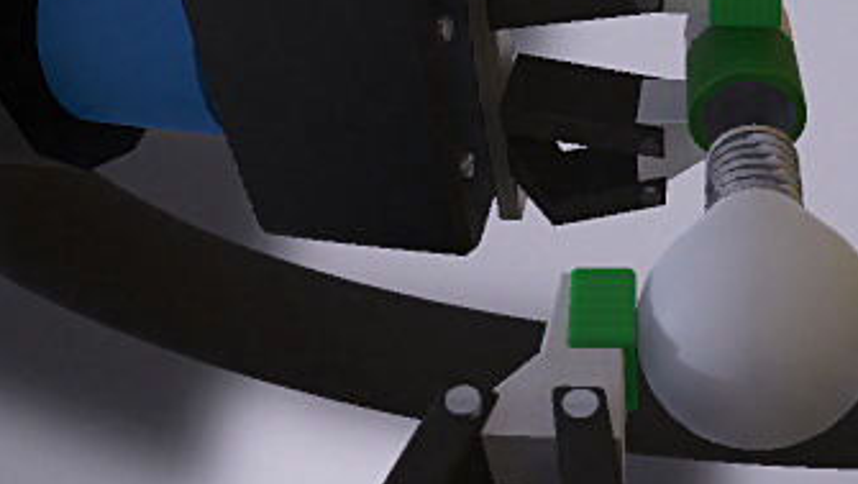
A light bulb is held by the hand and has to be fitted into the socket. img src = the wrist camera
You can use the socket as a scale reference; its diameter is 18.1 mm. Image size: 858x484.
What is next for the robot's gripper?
Tilt the light bulb's tail end 2° to the right, pivoting on its leading end. Shift the light bulb 1 mm further from the camera. Then guide it straight in.

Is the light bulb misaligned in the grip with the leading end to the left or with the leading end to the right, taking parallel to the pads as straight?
right

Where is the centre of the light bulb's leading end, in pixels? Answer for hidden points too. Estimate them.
(752, 158)

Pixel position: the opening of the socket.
(747, 119)

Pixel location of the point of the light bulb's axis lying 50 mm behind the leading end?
(761, 390)

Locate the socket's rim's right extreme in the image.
(794, 114)

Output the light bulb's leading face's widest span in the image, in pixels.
86 px

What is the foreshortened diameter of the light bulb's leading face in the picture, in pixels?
64 px

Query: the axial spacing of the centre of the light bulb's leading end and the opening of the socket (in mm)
12 mm

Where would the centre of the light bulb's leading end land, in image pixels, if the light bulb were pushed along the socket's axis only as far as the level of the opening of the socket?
(747, 117)

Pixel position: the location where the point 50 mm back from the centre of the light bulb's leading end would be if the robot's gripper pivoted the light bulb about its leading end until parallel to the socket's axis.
(776, 389)

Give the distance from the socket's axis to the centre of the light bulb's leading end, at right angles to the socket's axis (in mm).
1 mm
